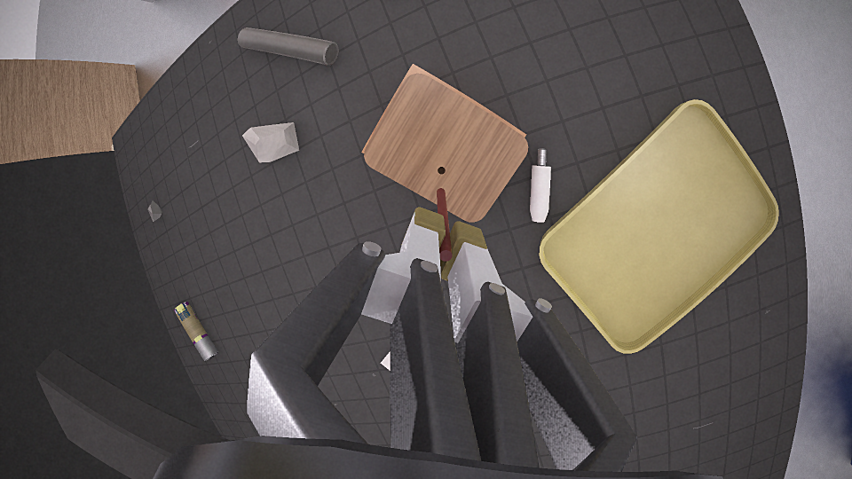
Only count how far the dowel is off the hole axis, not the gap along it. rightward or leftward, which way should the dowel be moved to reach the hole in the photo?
rightward
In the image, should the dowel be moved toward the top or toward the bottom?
Top
